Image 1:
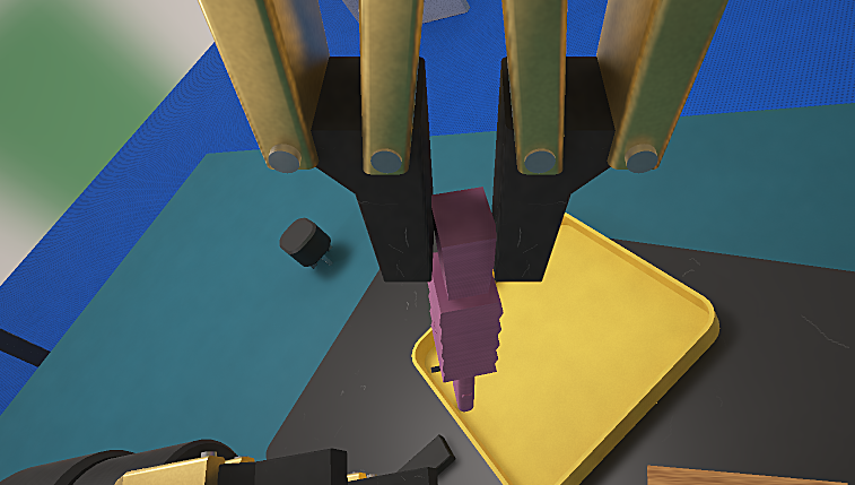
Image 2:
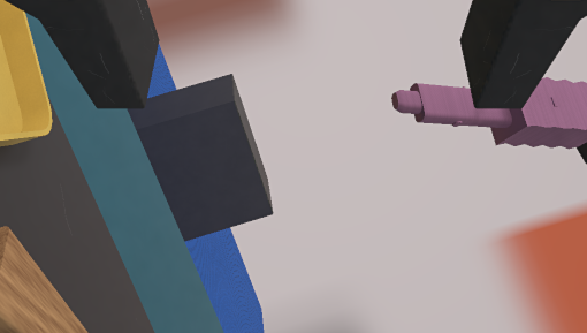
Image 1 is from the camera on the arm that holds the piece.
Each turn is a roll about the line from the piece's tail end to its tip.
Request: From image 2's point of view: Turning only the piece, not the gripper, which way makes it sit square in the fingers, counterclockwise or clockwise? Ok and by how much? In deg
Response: Counterclockwise, 12°
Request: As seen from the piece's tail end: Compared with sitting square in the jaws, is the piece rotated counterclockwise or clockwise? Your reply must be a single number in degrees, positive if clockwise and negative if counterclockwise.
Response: -12
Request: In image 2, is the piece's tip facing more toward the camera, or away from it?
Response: Toward
